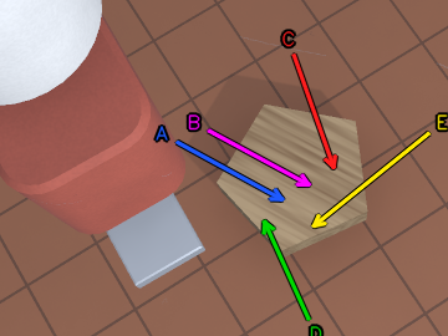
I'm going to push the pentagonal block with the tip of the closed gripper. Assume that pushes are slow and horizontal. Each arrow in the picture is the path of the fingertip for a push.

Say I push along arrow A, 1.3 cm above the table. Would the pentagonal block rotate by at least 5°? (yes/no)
yes
